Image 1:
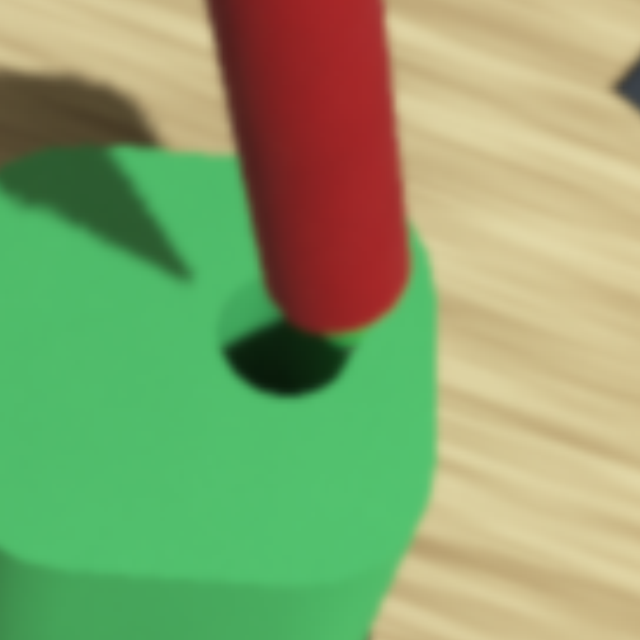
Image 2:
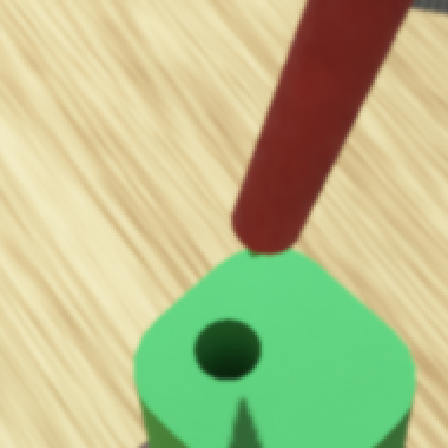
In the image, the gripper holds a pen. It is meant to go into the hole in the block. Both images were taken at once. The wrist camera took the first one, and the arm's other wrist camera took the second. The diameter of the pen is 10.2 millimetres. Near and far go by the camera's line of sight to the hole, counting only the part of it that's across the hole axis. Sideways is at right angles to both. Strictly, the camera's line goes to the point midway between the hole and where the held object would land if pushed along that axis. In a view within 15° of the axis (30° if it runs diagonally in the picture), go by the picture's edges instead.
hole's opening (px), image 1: (285, 335)
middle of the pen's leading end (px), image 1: (348, 346)
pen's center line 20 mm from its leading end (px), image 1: (329, 225)
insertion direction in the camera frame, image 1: [0.00, 0.41, 0.91]
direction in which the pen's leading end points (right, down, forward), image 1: [0.21, 0.40, 0.89]
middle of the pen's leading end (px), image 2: (253, 254)
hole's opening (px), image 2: (227, 349)
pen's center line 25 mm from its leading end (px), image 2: (279, 191)
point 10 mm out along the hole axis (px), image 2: (225, 322)
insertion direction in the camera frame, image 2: [0.00, 0.41, 0.91]
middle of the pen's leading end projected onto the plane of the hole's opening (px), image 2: (255, 304)
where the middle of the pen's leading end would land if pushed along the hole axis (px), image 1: (316, 438)
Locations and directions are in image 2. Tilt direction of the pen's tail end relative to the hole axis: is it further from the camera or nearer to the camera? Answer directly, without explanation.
nearer
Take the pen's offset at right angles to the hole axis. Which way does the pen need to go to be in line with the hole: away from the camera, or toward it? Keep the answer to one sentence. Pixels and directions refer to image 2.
It needs to go toward the camera.
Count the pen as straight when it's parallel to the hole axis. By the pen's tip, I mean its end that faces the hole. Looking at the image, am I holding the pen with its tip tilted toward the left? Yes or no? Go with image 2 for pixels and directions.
Yes
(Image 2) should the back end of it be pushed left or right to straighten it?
left
